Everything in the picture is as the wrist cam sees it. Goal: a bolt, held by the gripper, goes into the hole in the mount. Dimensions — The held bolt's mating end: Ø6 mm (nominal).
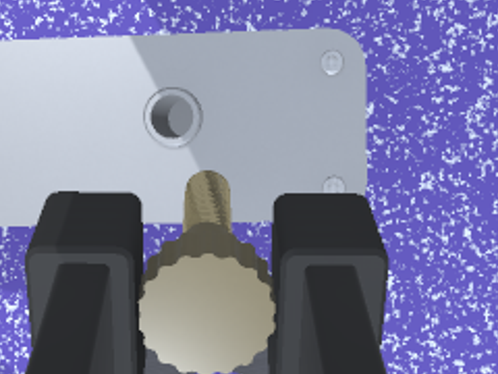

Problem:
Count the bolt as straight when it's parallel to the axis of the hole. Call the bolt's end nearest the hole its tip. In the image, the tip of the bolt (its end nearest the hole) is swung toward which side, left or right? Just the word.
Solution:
left

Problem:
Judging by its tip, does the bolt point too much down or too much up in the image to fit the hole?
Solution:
up

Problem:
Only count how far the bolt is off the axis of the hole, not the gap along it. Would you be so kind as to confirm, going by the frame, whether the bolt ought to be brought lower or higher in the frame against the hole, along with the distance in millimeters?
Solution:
Higher, 10.2 mm

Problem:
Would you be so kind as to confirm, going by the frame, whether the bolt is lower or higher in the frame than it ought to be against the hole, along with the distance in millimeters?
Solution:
Lower, 10.2 mm

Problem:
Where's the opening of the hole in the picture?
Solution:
(171, 116)

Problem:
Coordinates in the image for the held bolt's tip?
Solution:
(207, 190)

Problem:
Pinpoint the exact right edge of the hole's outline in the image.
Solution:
(193, 116)

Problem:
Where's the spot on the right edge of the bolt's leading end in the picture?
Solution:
(229, 189)

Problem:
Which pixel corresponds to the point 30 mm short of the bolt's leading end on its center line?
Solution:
(206, 300)

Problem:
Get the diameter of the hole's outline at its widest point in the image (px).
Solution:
44 px

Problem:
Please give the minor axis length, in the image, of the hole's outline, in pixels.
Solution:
43 px

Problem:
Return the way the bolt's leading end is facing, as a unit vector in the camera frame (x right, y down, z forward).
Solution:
[-0.01, -0.45, 0.89]

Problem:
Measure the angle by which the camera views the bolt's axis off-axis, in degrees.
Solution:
22.6 degrees

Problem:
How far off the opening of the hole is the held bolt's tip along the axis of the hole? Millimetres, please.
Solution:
Can't tell exactly when looking along the axis: about 29 to 47 mm. A side view would help.

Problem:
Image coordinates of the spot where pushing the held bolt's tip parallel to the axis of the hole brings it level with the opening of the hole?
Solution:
(232, 178)
